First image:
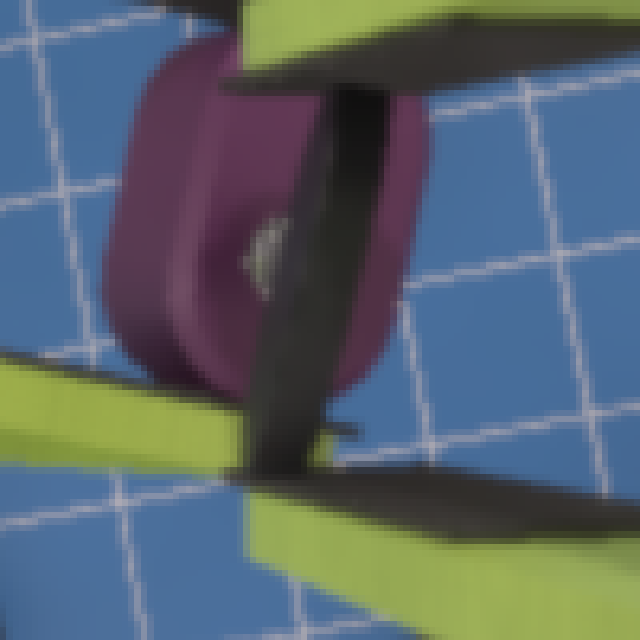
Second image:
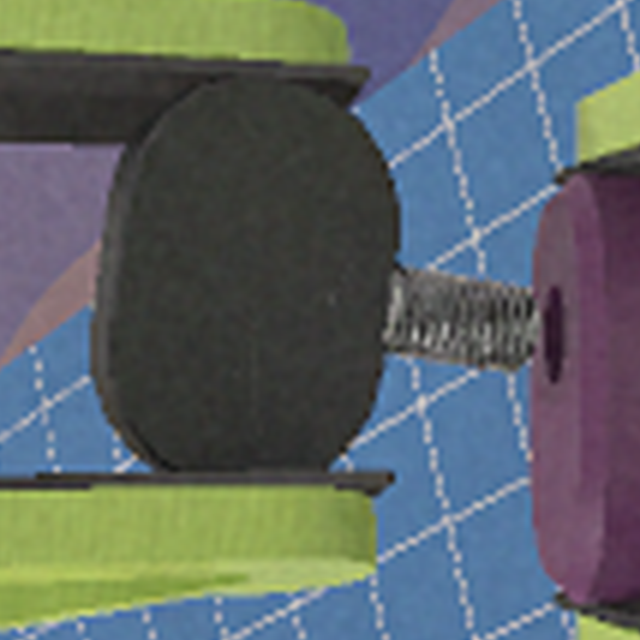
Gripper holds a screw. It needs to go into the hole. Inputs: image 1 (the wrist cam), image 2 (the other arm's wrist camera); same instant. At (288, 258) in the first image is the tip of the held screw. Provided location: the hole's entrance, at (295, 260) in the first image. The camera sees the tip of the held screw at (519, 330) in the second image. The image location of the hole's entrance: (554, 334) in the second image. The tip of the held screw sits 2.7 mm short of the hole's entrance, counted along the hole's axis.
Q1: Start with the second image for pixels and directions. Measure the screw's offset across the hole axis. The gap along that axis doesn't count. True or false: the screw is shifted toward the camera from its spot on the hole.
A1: True
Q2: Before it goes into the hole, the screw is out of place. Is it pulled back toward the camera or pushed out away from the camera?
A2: Pulled back
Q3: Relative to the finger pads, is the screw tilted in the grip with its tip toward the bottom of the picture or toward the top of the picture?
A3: down
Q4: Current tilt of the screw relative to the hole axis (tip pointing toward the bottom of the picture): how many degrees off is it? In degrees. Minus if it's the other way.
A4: 7.9
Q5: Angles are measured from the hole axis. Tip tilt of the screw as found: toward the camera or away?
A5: As found, the tip is tilted 17.3° away from the camera.
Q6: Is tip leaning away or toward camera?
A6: away
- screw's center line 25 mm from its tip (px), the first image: (321, 289)
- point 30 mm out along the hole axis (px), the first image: (490, 268)
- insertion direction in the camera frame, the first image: [-0.39, -0.01, 0.92]
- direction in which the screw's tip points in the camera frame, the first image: [-0.07, -0.07, 0.99]
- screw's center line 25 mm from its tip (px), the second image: (158, 271)
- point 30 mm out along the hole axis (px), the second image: (93, 331)
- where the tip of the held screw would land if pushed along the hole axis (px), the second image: (560, 330)
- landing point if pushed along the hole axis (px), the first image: (273, 258)
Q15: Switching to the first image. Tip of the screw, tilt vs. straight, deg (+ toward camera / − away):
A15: -18.5°
